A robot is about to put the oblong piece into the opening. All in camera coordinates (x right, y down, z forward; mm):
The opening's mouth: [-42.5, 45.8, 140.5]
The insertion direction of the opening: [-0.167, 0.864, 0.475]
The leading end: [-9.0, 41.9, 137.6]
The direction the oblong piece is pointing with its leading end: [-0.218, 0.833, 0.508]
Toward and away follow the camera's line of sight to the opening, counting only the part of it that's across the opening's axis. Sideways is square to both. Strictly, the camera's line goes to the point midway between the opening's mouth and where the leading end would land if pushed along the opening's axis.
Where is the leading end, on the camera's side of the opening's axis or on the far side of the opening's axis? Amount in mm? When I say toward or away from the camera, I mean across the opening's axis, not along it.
Camera's side, 3.1 mm
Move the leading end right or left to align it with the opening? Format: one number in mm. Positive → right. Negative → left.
-32.1
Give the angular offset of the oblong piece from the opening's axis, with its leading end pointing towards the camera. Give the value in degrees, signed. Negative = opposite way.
-3
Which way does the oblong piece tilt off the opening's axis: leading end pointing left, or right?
Left
